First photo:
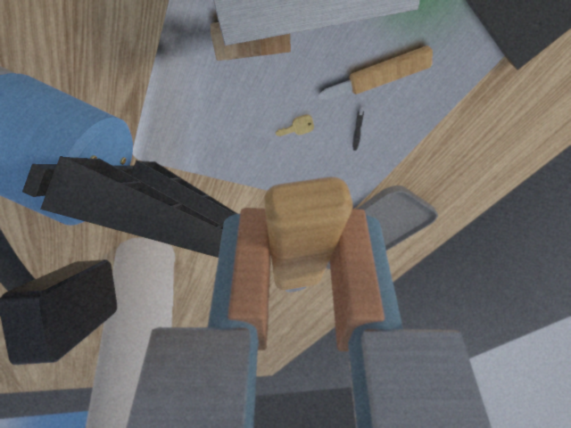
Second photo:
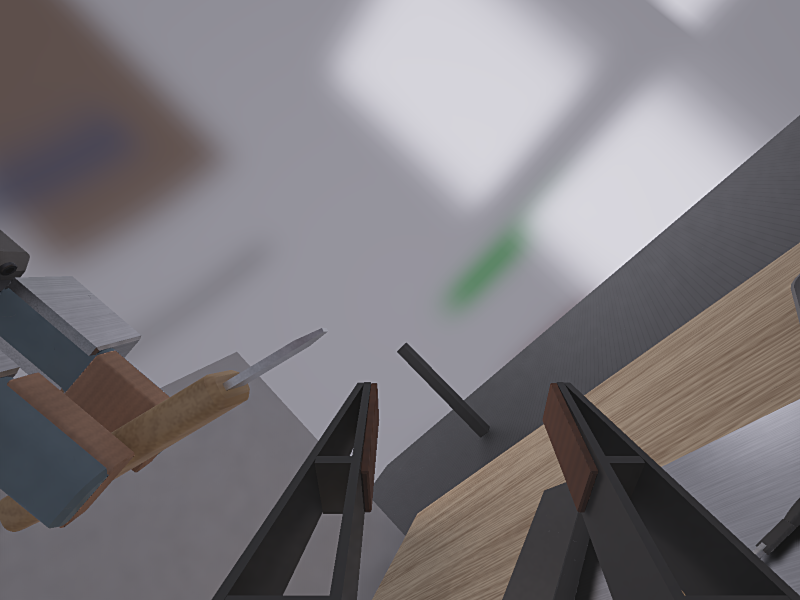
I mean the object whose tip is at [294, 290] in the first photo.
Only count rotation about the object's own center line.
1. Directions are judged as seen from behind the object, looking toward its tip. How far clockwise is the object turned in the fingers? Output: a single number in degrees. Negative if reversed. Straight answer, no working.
-10
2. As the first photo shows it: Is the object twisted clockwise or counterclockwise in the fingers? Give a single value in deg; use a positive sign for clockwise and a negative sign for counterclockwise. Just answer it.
-10
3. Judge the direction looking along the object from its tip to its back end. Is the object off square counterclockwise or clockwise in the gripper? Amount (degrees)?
Clockwise, 10°
